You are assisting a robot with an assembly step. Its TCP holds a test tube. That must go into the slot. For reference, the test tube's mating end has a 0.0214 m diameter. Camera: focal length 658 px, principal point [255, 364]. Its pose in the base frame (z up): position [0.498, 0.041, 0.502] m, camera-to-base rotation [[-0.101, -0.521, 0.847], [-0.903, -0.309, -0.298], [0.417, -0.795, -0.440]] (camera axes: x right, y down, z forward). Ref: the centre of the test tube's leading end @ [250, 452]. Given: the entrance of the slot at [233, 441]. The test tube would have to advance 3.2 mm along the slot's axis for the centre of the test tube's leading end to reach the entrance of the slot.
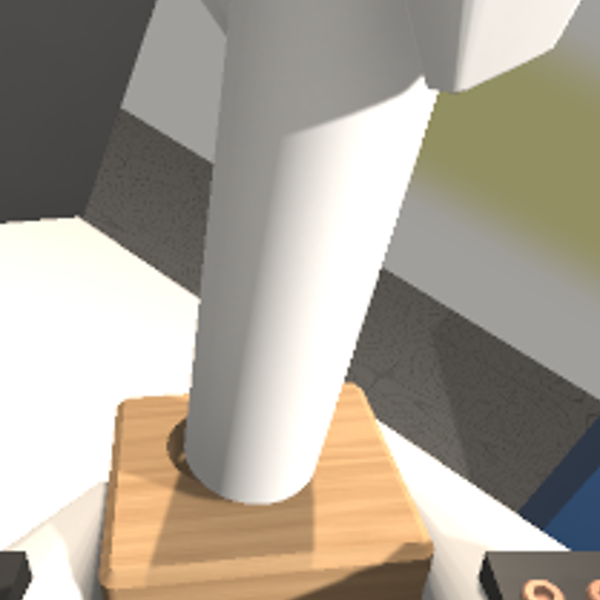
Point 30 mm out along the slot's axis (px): [229, 282]
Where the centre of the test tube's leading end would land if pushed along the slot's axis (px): [250, 467]
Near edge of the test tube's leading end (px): [249, 501]
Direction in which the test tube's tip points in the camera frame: [-0.14, 0.72, 0.68]
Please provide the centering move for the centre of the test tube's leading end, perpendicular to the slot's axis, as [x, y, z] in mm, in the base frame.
[7.0, 2.1, -1.0]
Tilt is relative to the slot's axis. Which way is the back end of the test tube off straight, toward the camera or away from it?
Toward the camera, by 12°.
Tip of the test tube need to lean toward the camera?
Yes
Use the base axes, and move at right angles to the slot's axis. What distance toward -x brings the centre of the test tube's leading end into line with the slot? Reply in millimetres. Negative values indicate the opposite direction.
-7.0
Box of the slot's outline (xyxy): [167, 403, 299, 487]
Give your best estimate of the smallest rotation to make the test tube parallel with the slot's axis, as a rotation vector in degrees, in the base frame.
[-7, 11, -5]
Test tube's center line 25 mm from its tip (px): [275, 335]
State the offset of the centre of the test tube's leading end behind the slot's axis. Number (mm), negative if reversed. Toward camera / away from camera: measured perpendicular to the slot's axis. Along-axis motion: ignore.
-6.8
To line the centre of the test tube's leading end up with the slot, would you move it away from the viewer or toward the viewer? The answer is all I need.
Away
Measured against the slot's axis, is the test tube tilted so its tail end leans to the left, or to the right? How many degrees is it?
Right, 8°
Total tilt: 14°
